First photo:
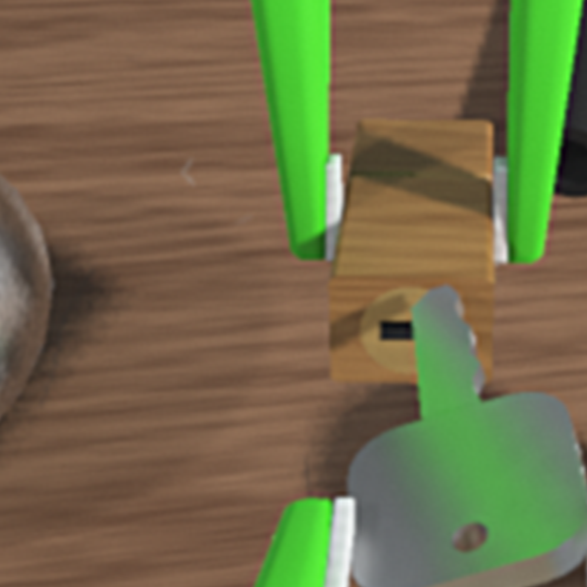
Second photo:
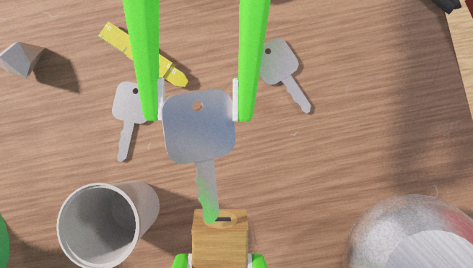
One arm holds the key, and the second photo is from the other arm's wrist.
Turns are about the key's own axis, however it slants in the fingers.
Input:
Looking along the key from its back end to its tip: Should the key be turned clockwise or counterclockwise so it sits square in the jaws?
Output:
clockwise
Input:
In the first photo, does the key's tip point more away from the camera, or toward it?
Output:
away
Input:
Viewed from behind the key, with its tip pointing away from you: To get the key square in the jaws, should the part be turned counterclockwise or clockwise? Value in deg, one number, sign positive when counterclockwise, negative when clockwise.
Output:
-16
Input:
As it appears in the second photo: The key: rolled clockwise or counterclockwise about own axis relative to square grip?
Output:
counterclockwise
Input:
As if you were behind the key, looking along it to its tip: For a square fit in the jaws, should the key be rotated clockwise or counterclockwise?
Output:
clockwise
